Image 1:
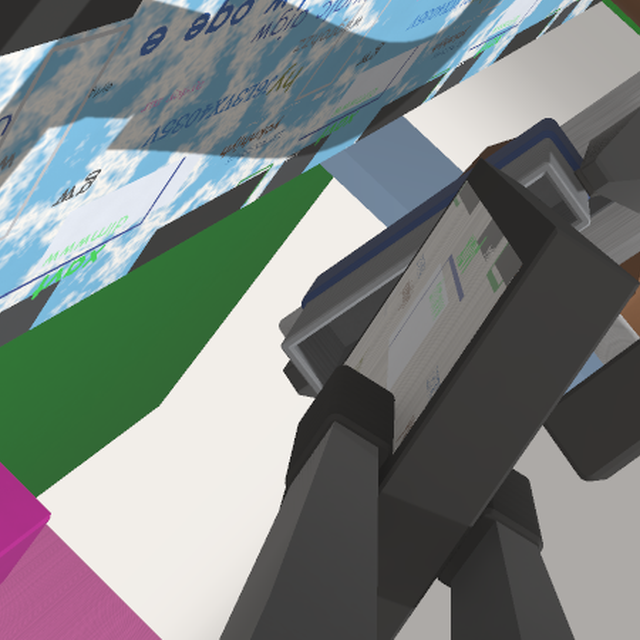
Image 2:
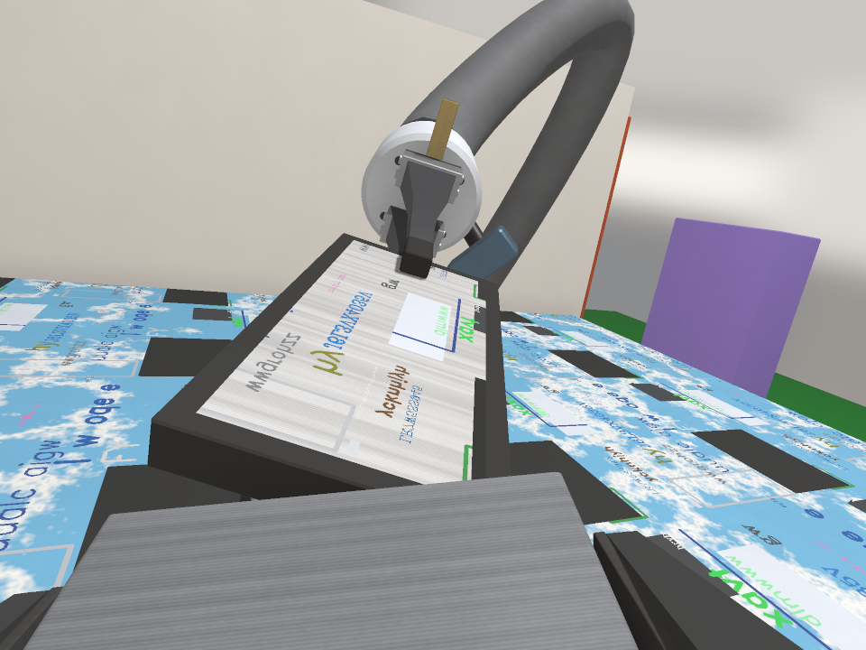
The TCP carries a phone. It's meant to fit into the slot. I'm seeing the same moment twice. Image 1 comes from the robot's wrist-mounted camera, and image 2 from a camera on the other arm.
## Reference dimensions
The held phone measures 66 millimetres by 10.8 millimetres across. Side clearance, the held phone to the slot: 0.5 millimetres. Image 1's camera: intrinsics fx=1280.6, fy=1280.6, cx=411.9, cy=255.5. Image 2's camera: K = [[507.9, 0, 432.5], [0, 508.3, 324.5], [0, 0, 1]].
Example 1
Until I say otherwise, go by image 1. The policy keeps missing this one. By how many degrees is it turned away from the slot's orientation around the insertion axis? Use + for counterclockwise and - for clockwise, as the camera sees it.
20°
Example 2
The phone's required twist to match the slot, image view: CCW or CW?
CW
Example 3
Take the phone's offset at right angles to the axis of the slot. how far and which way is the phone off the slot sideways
2 mm left
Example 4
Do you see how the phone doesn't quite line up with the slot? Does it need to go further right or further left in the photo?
It needs to go further right.
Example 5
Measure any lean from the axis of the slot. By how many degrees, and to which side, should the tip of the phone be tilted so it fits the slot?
4° to the right
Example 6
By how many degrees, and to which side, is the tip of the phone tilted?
4° to the left
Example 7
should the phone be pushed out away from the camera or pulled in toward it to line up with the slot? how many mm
pulled in toward the camera, 3 mm
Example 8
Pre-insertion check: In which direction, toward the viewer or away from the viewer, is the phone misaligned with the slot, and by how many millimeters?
Away from the viewer, 3 mm
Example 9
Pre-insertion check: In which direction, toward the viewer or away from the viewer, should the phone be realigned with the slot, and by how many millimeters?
Toward the viewer, 3 mm
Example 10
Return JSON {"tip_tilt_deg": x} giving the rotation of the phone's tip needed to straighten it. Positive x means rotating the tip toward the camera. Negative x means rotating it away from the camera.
{"tip_tilt_deg": 9}
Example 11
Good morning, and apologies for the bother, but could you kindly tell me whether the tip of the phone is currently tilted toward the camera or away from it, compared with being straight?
Away
